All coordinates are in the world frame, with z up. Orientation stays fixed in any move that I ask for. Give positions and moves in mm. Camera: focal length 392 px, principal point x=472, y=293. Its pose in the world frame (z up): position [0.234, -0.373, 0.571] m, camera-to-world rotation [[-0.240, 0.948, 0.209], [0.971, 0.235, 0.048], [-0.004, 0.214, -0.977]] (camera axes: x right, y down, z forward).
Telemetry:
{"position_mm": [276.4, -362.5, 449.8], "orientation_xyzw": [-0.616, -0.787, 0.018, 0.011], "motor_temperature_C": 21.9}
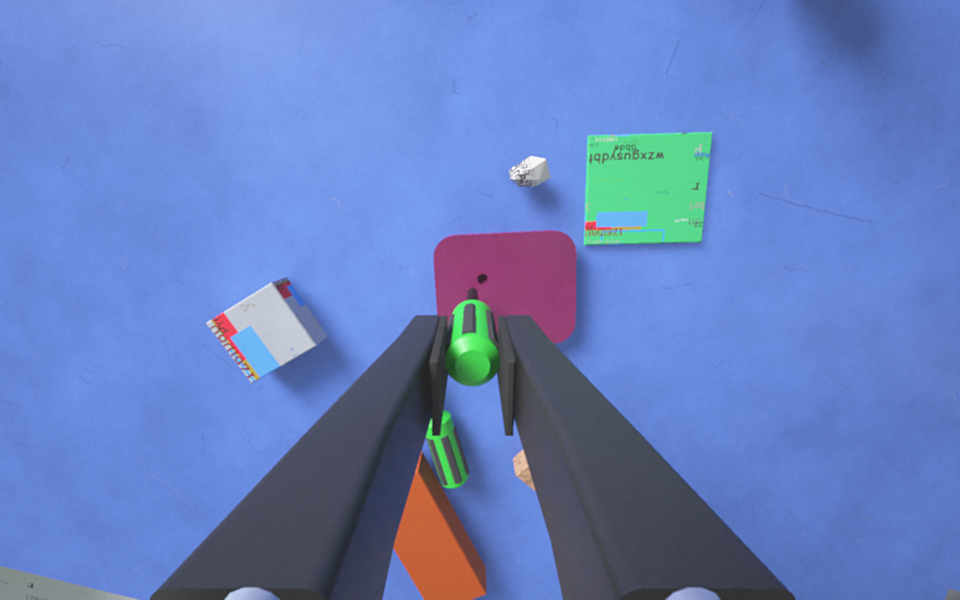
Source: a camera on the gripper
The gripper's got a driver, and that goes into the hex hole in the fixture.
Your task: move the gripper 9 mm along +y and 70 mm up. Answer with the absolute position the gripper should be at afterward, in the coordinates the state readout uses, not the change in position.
[276.4, -353.5, 519.8]
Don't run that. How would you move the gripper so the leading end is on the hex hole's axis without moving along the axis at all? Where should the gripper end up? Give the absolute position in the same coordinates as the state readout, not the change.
[270.1, -359.0, 449.8]
